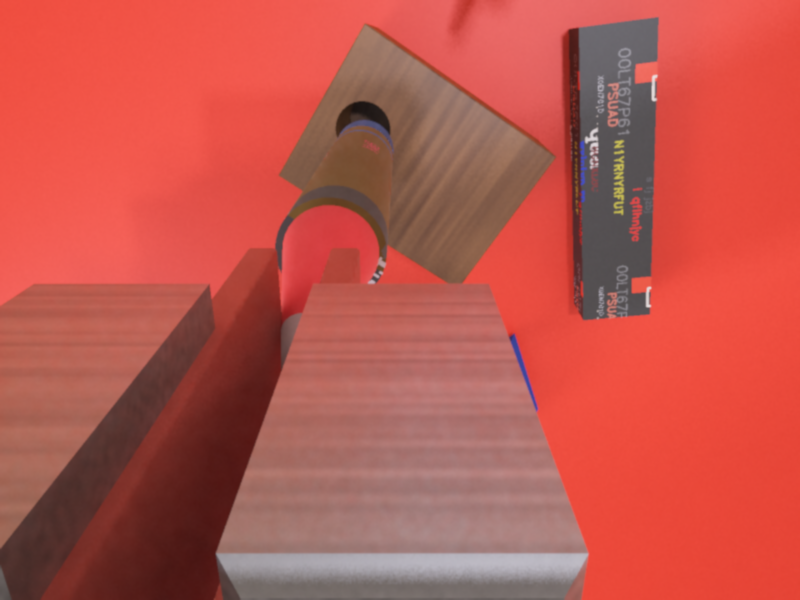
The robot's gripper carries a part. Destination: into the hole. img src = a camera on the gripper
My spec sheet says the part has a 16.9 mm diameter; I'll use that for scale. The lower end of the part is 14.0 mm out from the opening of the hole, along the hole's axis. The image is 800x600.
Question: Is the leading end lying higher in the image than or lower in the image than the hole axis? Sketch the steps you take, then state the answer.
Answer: Leading end at (365, 149), hole at (363, 129)
Gap along the axis ≈ 14.0 mm
Pushed straight in, it lands at (369, 142)
Its miss has a component of 12.5 px toward the bottom of the picture
Scale that way ≈ 3.24 px/mm
Offset = 12.5 / 3.24 = 3.9 mm
Answer: lower
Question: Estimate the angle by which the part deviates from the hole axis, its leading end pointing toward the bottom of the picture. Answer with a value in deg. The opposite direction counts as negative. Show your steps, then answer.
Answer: Leading end at (365, 149)
50 mm back along its center line: (353, 184)
If it were straight, that would be at (340, 182)
The difference has a component of 1.9 px toward the bottom of the picture
At about 4.49 px/mm, that's 1.9 / 4.49 = 0.4 mm
Its back end leans asin(0.4 / 50) = 0° that way
Answer: 0
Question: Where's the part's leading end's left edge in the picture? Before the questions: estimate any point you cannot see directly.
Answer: (339, 149)
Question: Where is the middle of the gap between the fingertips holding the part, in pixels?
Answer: (310, 336)
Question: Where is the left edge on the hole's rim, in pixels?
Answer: (335, 129)
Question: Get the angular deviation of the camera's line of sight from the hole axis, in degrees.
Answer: 9
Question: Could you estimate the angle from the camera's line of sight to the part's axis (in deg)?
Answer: 9
